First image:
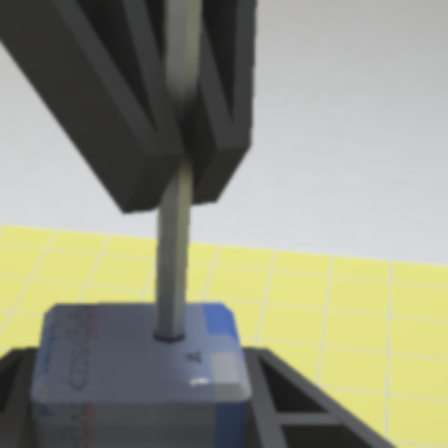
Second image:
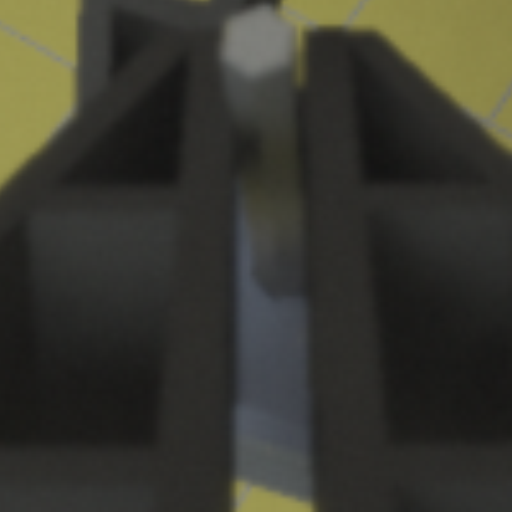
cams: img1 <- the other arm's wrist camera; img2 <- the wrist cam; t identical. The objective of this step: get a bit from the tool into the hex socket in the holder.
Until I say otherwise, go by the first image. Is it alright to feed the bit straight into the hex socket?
No. Roll the bit 11° clockwise, as seen from its tail end. Then guide it straight in.
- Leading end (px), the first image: [168, 333]
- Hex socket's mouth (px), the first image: [169, 335]
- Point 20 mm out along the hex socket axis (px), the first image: [171, 178]
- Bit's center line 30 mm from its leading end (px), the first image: [179, 84]
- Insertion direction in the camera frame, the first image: [0.00, 0.87, 0.50]
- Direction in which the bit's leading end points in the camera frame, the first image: [-0.02, 0.88, 0.48]
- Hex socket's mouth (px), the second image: [283, 268]
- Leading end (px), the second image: [283, 270]
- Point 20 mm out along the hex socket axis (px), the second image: [284, 162]
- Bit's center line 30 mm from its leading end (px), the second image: [266, 109]
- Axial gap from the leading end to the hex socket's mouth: 0.2 mm
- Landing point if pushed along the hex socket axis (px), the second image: [283, 271]
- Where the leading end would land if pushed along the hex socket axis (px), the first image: [168, 334]
